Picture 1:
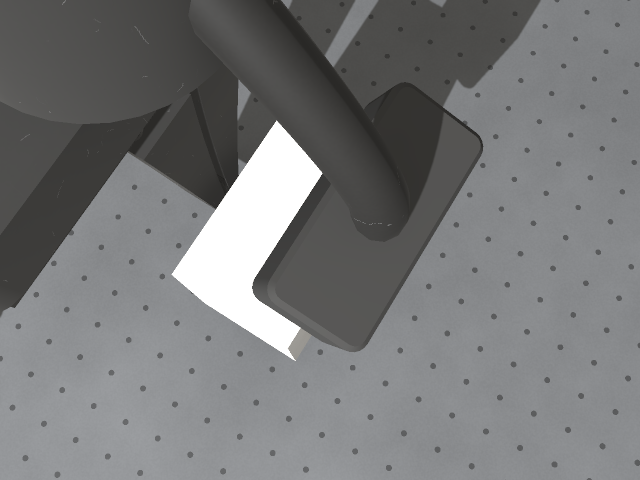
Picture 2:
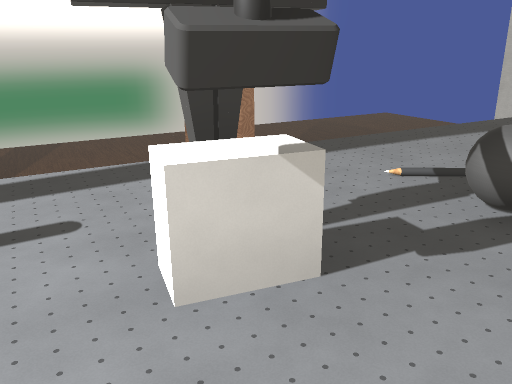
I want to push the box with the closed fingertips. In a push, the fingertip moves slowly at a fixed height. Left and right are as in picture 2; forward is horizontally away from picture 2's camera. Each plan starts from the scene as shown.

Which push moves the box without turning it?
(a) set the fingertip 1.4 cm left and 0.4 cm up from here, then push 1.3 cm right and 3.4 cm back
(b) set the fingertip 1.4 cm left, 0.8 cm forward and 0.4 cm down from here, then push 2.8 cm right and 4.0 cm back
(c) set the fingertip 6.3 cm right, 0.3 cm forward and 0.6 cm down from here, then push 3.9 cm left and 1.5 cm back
(b)
